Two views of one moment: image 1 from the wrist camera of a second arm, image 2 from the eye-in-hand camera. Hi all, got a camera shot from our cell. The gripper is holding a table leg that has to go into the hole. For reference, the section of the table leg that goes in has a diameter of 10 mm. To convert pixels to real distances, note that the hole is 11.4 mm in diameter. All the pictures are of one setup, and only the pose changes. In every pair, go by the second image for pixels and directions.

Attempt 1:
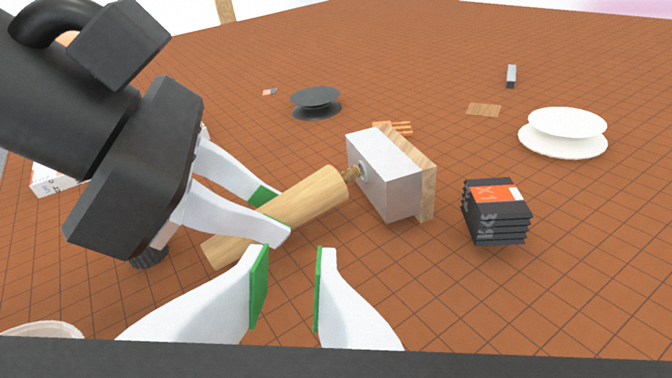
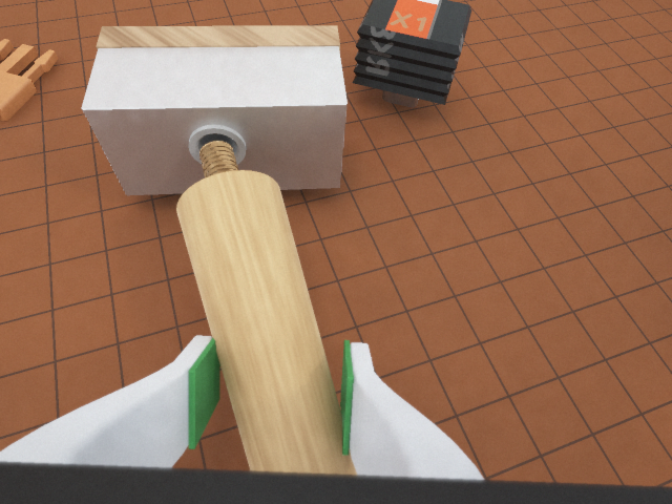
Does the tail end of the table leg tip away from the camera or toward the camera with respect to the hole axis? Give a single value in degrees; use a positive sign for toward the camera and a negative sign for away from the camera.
-4
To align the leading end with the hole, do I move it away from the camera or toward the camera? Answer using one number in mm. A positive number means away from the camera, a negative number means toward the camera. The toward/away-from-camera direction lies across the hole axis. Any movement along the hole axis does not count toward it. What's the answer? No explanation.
2.0
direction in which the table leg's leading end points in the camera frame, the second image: [-0.32, -0.87, 0.38]
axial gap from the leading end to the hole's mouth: 2.8 mm

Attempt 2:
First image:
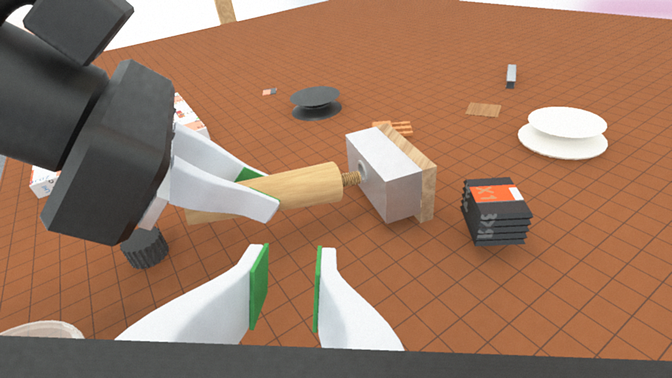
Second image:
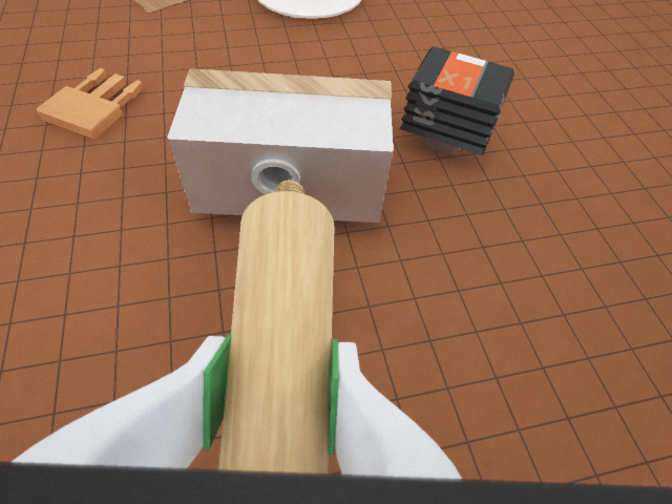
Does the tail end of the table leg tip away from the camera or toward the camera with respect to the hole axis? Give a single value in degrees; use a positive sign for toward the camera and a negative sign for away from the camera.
9
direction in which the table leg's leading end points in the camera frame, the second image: [-0.04, -0.72, 0.69]
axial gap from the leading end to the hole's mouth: 4.4 mm

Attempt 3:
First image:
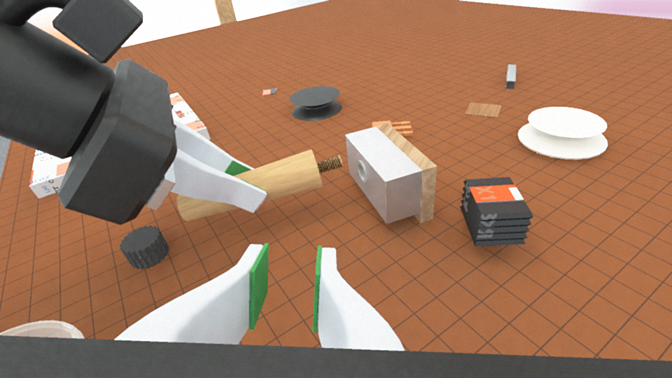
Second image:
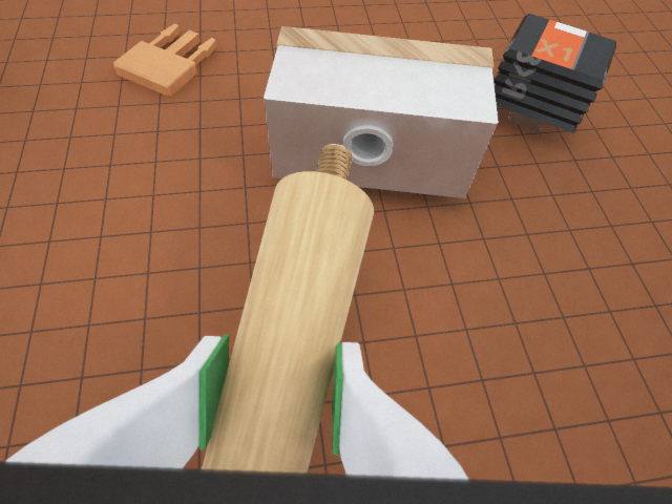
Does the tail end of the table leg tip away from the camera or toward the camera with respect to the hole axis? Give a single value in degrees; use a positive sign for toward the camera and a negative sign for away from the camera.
-5
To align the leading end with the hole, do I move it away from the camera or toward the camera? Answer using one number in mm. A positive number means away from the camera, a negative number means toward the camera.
7.7
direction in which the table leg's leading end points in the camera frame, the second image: [0.20, -0.87, 0.45]
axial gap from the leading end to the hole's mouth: 12.0 mm

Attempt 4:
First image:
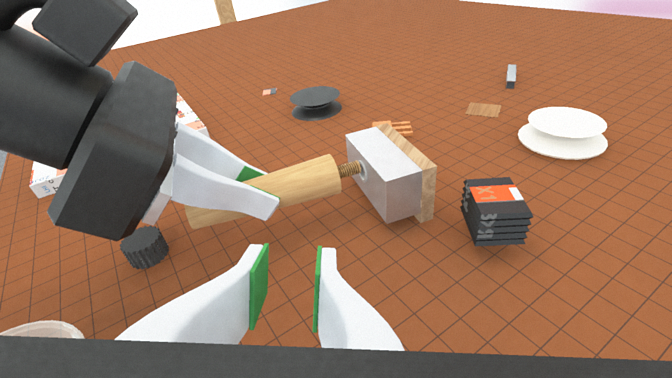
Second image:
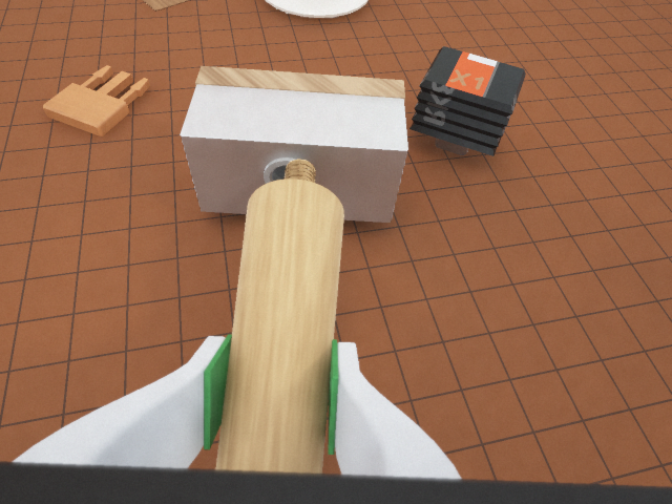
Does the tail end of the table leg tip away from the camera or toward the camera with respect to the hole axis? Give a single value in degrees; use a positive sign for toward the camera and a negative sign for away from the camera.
0
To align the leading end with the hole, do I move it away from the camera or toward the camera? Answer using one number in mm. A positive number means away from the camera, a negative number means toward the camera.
8.4
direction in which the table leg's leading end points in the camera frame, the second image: [0.03, -0.82, 0.57]
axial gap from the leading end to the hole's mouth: 3.4 mm

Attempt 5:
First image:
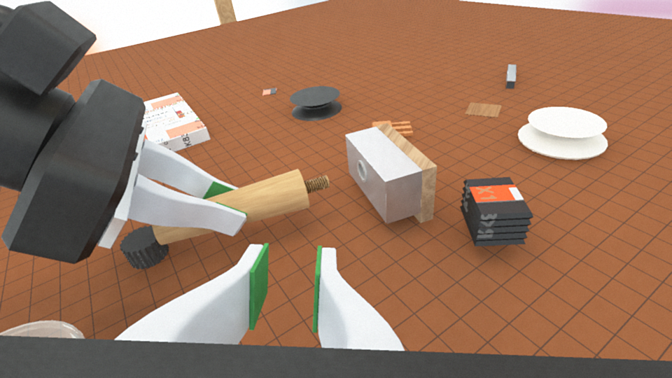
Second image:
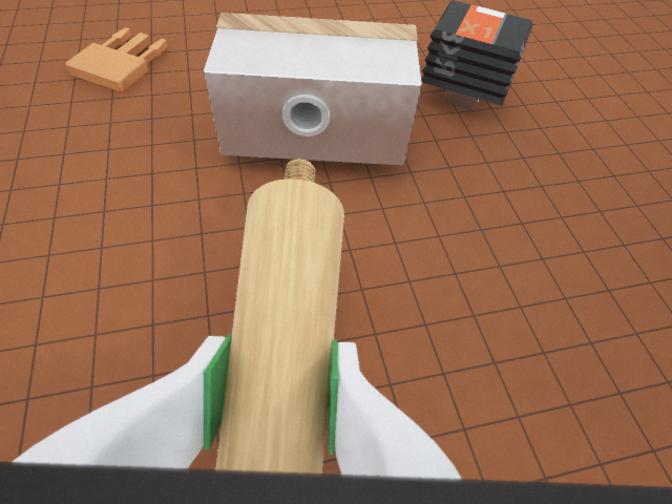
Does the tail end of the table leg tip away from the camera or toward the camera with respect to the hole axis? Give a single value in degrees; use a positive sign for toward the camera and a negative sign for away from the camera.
0
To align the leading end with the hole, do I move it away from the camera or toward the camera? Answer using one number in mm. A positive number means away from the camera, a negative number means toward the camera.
0.0
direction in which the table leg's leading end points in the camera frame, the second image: [0.03, -0.82, 0.57]
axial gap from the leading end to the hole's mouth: 26.5 mm

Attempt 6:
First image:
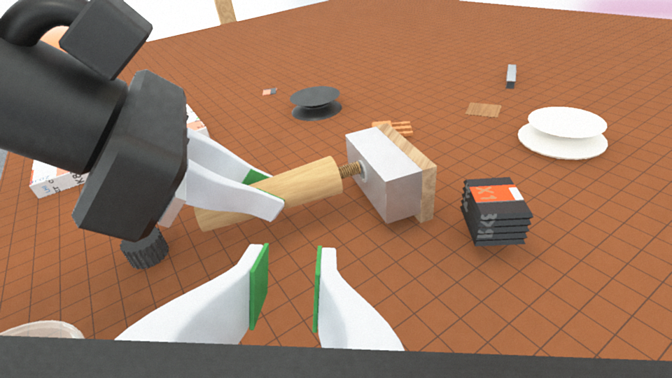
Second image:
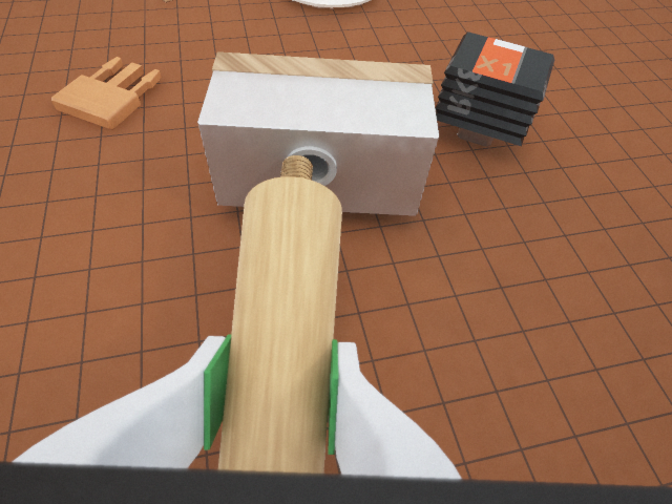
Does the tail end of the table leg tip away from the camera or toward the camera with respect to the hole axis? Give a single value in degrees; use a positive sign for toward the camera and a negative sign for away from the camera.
-2
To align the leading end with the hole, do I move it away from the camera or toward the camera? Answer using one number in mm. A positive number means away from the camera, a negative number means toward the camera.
1.3
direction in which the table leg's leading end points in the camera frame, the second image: [0.01, -0.83, 0.55]
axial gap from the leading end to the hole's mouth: 0.3 mm
